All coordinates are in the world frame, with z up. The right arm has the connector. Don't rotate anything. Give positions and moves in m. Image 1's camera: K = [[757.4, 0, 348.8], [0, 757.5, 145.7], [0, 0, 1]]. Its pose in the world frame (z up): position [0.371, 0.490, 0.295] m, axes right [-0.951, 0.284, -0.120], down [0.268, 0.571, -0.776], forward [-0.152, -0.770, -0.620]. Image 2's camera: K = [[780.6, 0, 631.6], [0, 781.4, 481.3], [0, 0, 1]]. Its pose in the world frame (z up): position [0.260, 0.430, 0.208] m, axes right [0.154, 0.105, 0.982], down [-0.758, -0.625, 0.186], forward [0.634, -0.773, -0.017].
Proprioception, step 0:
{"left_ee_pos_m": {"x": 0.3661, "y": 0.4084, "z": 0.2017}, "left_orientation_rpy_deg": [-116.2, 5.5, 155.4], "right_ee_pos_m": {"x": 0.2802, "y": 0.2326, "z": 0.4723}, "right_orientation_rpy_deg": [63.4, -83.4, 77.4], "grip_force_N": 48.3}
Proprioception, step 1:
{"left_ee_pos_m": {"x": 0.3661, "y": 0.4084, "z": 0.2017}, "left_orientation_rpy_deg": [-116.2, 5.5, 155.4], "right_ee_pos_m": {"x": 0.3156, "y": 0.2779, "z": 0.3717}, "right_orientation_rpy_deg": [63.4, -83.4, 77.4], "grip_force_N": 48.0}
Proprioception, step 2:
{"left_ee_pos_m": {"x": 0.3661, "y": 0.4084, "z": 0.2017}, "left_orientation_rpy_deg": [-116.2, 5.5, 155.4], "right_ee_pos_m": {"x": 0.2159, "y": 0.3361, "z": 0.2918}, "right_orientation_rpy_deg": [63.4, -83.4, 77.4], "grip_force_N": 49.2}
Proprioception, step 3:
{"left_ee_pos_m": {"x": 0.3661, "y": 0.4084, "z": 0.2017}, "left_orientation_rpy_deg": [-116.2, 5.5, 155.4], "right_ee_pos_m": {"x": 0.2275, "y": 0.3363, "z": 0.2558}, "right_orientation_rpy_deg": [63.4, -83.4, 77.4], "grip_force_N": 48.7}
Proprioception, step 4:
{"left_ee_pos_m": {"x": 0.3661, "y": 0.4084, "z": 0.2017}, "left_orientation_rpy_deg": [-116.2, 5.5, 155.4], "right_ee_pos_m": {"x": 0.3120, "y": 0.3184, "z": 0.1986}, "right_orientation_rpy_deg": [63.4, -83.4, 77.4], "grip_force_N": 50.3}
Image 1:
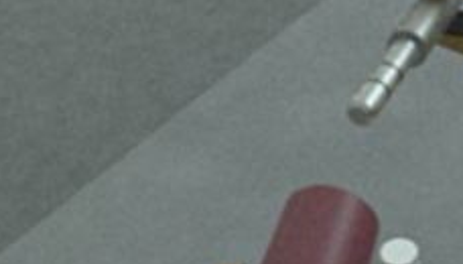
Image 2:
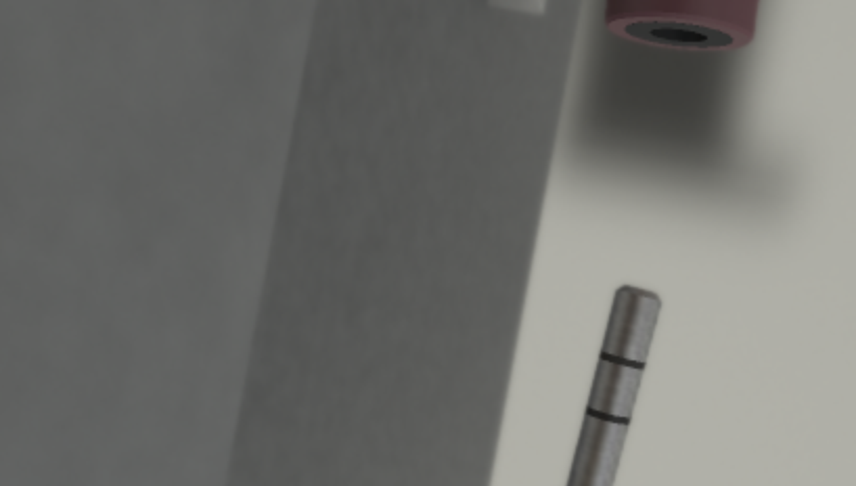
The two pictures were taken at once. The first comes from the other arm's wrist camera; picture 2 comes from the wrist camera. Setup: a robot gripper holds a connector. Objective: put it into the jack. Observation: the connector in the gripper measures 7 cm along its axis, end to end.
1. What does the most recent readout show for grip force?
50.3 N
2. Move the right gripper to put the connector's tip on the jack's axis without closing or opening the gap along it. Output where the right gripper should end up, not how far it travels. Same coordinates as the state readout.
{"x": 0.3100, "y": 0.3197, "z": 0.2001}
